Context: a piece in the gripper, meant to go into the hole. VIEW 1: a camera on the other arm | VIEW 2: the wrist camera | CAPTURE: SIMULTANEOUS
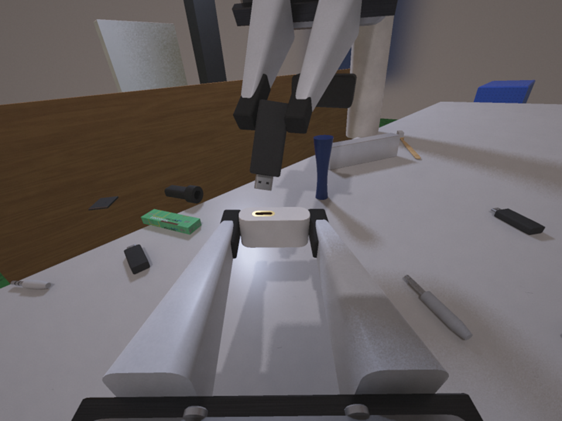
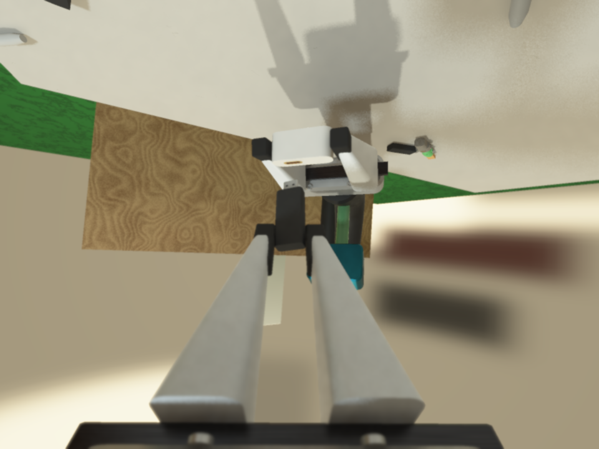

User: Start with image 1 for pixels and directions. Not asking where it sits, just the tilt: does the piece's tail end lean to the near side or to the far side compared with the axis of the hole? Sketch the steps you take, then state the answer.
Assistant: If it were straight, the piece would be seen about 64° from end-on
It's seen about 90° from end-on
Its tail end leans 90 - 64 = 26° to the far side, so its tip points to the near side
=> Far side

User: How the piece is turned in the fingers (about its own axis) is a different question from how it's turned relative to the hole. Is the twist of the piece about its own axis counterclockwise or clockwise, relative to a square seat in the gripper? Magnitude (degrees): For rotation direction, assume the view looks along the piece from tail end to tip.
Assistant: Counterclockwise, 18 deg

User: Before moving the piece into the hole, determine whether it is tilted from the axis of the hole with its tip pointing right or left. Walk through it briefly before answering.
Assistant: Tip at (262, 189)
30 mm back along its center line: (271, 125)
If it were straight, that would be at (260, 123)
The difference has a component of 12.0 px right
At about 2.3 px/mm, that's 12.0 / 2.3 = 5.2 mm
Its tail end leans asin(5.2 / 30) = 10° that way, so its tip points left
=> Left
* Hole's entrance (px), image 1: (263, 213)
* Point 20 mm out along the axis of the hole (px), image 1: (262, 174)
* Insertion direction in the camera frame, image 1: [0.01, 0.86, 0.51]
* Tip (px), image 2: (290, 181)
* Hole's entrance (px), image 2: (293, 162)
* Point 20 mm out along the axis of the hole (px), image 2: (292, 198)
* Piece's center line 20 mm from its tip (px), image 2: (290, 212)
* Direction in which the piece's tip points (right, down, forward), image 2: [0.01, -0.86, 0.50]
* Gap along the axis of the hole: 11.4 mm
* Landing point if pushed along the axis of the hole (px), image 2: (291, 161)
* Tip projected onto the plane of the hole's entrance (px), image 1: (263, 210)

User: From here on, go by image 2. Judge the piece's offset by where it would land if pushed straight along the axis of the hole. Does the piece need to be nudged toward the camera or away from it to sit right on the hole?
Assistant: Away from it
